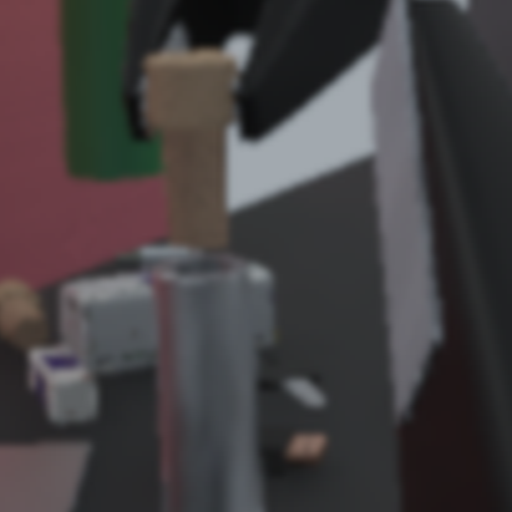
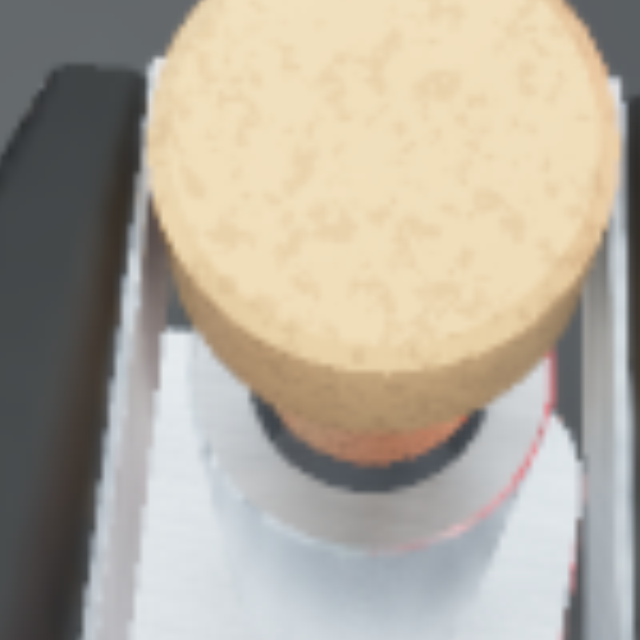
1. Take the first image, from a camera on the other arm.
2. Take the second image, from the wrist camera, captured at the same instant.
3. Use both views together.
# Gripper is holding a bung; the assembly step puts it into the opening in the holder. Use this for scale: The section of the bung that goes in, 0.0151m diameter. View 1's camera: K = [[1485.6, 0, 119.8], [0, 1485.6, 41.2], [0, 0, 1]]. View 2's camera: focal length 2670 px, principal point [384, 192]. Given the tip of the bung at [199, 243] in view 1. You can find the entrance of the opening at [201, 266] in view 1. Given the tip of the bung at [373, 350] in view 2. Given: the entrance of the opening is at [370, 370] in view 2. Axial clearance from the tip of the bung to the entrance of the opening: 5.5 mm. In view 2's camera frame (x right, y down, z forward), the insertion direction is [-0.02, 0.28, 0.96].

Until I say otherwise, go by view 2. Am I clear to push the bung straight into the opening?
Yes. It's lined up and straight, so slide it straight in.
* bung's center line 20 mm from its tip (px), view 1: [195, 157]
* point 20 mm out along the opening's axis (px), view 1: [196, 181]
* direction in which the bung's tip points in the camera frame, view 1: [0.05, 1.00, 0.08]
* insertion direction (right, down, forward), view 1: [0.06, 1.00, 0.08]
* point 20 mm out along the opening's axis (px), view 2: [377, 292]
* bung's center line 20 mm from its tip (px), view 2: [377, 267]
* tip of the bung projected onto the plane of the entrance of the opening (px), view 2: [371, 370]
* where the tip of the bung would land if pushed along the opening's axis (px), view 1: [200, 266]
